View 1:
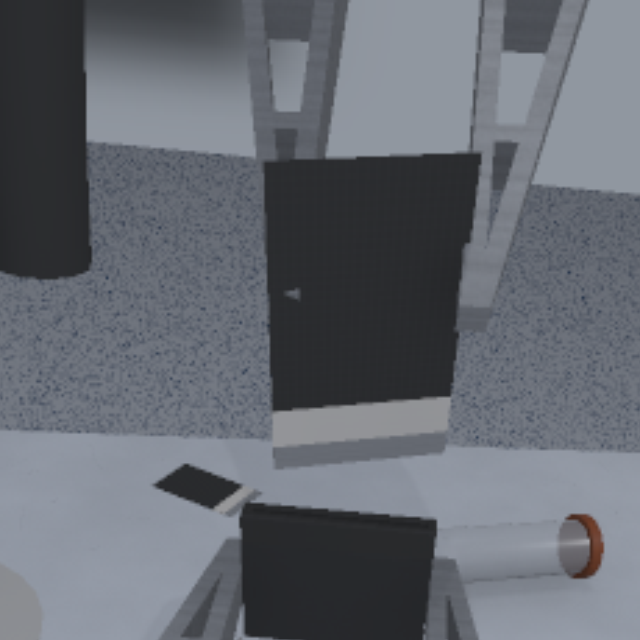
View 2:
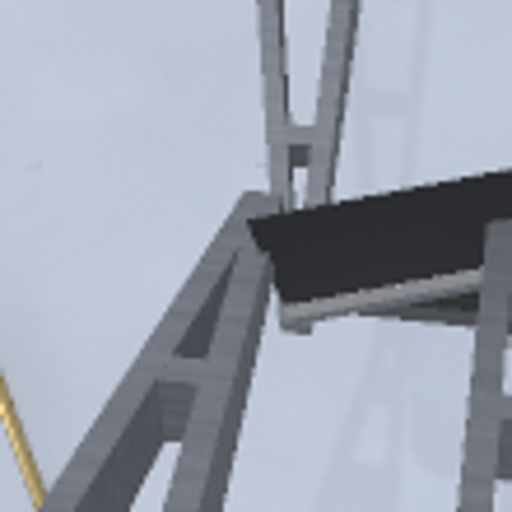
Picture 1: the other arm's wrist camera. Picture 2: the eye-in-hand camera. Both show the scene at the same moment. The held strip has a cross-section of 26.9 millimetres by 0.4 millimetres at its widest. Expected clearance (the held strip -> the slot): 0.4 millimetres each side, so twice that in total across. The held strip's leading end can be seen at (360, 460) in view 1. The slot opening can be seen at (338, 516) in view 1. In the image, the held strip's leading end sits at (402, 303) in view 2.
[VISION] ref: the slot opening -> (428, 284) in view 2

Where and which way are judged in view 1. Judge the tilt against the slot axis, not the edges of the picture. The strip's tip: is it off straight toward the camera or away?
Away, by 6°.

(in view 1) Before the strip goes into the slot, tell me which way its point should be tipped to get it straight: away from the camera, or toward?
Toward

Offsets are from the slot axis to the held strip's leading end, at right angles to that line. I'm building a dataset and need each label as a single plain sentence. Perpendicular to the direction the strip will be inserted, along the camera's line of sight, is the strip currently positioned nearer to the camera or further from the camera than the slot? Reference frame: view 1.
It is positioned further from the camera.

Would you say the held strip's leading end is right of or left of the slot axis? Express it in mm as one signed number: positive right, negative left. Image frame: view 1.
3

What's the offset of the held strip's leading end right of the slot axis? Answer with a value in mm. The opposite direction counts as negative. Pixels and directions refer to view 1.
3

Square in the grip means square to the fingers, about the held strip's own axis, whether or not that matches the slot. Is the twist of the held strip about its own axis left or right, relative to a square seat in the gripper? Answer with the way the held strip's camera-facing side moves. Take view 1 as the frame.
right

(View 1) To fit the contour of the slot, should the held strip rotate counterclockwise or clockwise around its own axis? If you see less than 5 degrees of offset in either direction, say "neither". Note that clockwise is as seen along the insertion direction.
clockwise

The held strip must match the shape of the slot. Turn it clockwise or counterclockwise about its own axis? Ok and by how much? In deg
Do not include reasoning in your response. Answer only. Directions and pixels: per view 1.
clockwise, 18 degrees

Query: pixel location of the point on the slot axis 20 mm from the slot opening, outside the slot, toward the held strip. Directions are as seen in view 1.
(344, 396)

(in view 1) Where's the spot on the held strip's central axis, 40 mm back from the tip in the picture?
(373, 187)

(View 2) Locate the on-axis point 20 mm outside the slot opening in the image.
(425, 259)

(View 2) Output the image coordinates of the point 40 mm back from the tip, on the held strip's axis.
(393, 204)

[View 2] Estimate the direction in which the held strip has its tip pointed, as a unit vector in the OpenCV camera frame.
[0.05, 0.22, 0.97]

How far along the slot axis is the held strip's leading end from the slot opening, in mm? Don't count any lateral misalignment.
8 mm

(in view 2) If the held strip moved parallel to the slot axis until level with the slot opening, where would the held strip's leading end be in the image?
(404, 311)

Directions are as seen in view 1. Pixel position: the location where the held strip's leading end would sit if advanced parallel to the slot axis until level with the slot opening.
(357, 505)

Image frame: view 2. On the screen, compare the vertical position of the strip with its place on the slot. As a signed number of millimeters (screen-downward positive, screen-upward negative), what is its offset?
+3 mm

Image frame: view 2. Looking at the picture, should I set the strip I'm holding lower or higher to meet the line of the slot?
higher
